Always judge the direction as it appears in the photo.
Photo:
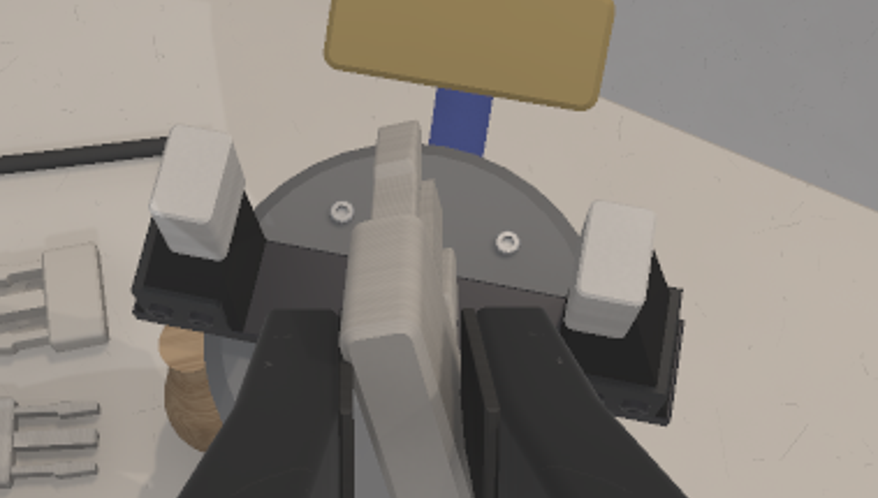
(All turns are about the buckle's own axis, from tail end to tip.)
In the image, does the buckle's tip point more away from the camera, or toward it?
away
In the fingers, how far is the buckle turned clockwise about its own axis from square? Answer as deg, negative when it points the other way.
-14.5
